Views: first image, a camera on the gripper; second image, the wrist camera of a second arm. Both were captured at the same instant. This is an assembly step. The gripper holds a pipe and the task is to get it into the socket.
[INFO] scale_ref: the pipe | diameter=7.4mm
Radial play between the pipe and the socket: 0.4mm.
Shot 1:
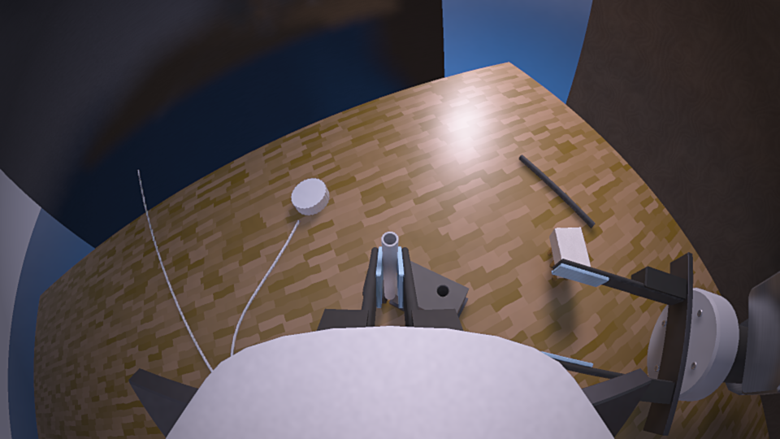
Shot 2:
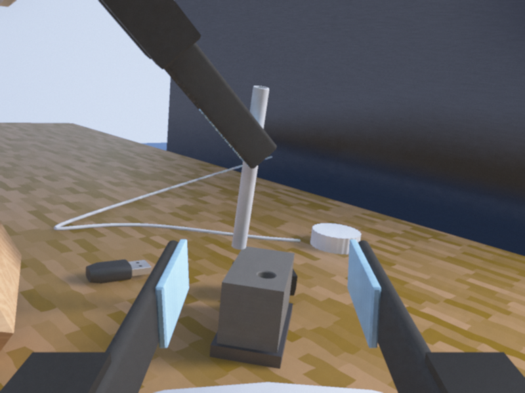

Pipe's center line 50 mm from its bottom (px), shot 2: (251, 154)
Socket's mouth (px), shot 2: (266, 274)
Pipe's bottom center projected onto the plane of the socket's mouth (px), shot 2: (238, 247)
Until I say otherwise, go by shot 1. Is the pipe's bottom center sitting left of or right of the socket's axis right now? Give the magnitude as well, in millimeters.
Left, 36.1 mm
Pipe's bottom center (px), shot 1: (390, 294)
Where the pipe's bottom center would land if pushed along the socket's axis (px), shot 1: (390, 294)
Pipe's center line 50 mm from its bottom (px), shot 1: (390, 267)
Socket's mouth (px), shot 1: (442, 291)
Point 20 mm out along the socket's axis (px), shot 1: (444, 281)
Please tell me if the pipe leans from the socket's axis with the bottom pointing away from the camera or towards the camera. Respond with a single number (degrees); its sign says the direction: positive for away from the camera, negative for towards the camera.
+1.1
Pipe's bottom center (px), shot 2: (238, 246)
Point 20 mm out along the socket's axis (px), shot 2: (270, 232)
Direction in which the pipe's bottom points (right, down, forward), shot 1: [0.00, 0.52, 0.85]
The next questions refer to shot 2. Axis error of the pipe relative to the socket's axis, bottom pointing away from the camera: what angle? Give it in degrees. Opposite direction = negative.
+7.0
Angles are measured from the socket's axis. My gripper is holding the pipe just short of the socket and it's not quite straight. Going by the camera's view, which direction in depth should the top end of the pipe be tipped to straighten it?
Away from the camera
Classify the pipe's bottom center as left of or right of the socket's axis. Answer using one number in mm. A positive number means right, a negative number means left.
-14.7
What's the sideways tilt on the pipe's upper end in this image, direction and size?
Right, 2.7°
